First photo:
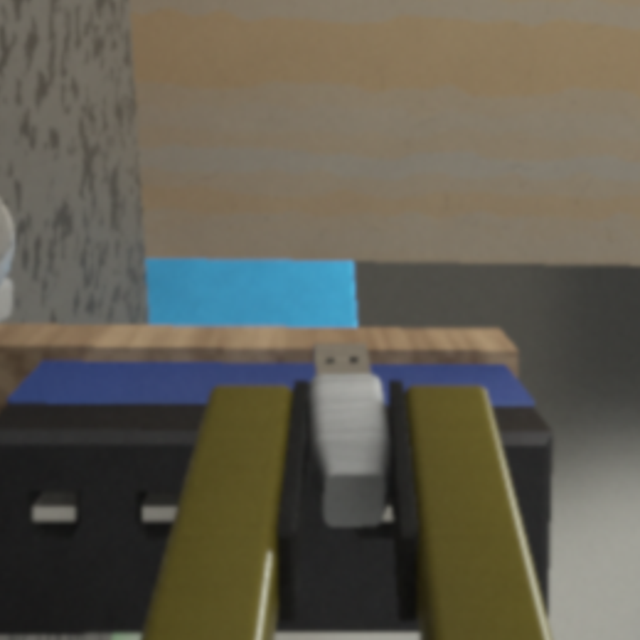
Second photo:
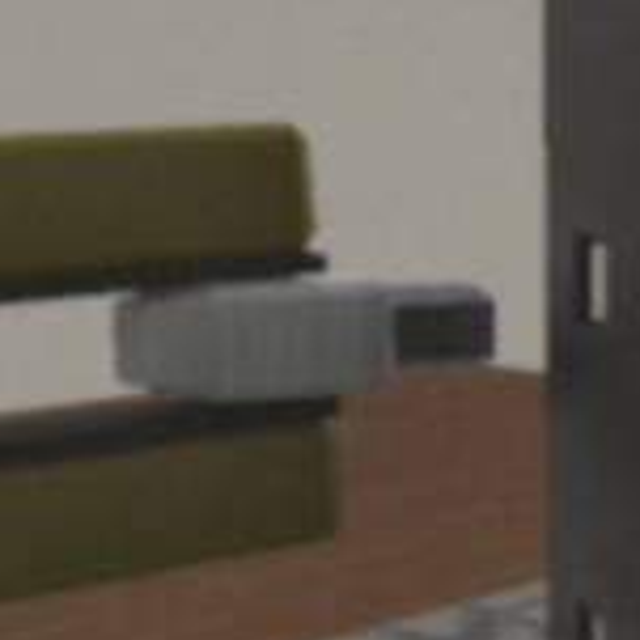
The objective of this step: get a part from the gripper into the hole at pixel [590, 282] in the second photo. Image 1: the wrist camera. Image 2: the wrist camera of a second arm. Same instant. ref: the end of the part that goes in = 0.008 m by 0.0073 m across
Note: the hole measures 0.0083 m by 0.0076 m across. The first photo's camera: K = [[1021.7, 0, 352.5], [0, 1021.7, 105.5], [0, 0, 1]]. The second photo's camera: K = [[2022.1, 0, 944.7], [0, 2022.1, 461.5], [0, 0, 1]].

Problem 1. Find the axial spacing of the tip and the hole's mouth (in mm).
1.9 mm
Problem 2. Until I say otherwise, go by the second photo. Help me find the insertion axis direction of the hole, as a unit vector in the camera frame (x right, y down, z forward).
[0.85, -0.07, 0.52]
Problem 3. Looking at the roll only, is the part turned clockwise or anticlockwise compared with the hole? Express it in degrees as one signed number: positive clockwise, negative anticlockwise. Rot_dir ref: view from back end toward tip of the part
-1
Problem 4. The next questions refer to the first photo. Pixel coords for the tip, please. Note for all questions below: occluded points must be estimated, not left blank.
[339, 363]
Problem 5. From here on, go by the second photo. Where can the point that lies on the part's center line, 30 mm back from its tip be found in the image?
[179, 342]
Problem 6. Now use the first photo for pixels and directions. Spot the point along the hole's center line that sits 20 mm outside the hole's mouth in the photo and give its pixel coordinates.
[388, 575]
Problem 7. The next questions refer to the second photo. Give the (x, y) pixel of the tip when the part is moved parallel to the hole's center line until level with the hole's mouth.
[496, 325]
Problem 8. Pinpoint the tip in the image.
[477, 325]
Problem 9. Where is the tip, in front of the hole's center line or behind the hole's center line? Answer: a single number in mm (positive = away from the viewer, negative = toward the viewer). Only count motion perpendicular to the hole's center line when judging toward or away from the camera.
+25.1
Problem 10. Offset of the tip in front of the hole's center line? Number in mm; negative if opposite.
-25.1
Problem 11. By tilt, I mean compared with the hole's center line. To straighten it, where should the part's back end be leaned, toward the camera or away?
It should be leaned away from the camera.
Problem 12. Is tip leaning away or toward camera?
away
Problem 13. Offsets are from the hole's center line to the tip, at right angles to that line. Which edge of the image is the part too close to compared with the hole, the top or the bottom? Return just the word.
bottom
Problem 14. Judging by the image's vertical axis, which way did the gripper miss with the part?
Down
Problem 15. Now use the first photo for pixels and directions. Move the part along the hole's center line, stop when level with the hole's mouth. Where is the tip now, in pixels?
[339, 360]
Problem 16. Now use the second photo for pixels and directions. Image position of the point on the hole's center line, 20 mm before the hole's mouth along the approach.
[361, 288]
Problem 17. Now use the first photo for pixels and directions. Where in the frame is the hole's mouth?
[376, 515]
